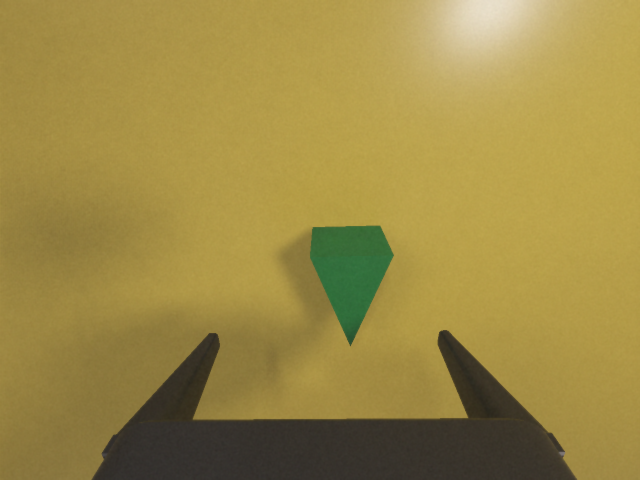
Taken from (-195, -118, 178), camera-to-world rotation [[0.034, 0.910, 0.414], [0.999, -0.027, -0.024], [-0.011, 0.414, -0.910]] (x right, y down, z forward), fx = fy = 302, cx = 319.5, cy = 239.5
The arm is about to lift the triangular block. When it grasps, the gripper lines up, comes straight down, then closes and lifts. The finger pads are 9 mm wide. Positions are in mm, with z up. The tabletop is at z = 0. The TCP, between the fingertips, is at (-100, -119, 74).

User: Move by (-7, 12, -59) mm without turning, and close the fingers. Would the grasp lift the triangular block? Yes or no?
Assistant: Yes

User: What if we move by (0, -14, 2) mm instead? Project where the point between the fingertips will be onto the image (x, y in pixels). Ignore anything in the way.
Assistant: (296, 342)

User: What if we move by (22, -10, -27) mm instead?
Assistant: (309, 335)
